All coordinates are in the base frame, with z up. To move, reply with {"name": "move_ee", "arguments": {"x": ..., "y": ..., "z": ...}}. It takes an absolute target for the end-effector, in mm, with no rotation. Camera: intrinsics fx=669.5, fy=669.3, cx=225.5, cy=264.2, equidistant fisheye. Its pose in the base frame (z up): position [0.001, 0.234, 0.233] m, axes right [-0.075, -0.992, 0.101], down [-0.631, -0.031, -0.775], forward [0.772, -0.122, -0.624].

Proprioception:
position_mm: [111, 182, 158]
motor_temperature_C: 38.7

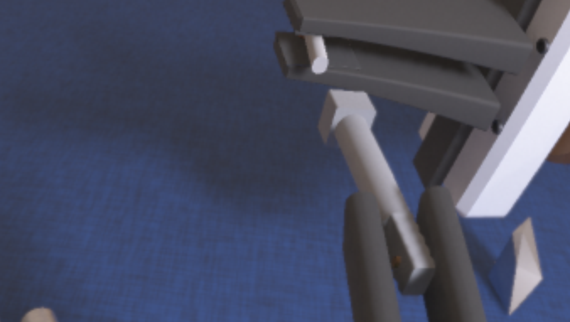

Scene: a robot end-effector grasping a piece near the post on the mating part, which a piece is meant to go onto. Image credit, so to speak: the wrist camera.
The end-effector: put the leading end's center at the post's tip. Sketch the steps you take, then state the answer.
Now at [111, 182, 158]
Move by [20, 2, 4]
x: 111 + 20 = 131
y: 182 + 2 = 184
z: 158 + 4 = 162
Answer: {"name": "move_ee", "arguments": {"x": 131, "y": 184, "z": 162}}
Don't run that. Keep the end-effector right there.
{"name": "move_ee", "arguments": {"x": 111, "y": 182, "z": 158}}
